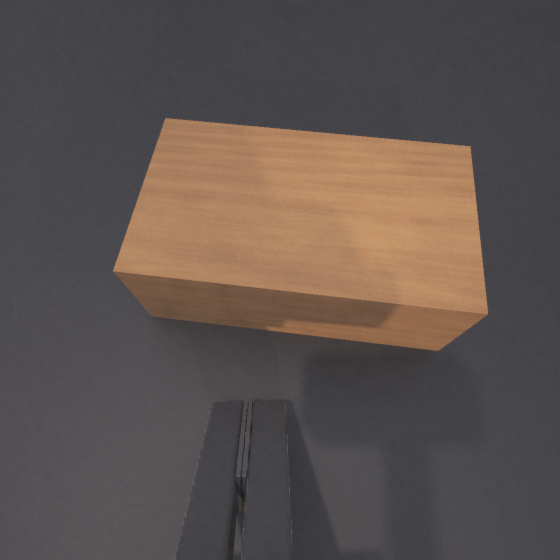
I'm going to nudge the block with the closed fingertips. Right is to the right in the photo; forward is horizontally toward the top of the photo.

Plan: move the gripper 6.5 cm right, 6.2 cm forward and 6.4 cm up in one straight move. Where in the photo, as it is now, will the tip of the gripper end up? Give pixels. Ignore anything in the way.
(499, 125)

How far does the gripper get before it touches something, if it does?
About 4.3 cm
